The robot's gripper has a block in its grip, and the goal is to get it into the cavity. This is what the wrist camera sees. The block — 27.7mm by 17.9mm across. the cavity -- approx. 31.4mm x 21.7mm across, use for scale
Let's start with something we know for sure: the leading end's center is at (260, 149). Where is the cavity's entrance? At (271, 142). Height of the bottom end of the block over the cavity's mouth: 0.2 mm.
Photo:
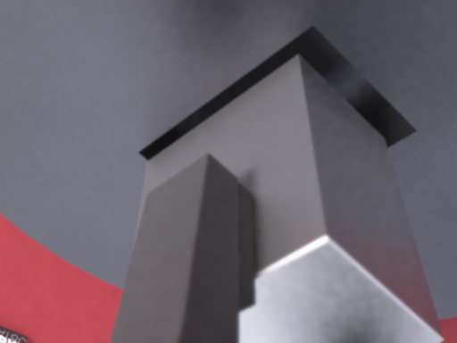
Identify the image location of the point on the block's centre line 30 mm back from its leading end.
(270, 330)
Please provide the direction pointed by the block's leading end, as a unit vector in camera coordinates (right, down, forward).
[0.14, -0.54, 0.83]
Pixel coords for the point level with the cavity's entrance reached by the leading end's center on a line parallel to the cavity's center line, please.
(260, 148)
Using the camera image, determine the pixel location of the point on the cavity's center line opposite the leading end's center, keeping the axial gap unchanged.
(271, 142)
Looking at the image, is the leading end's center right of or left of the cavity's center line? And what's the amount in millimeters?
left, 1.5 mm
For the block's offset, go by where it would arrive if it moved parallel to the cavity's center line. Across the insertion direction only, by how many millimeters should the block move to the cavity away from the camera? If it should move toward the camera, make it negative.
-1.1 mm
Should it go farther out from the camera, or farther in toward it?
Farther in toward the camera, 1.1 mm.
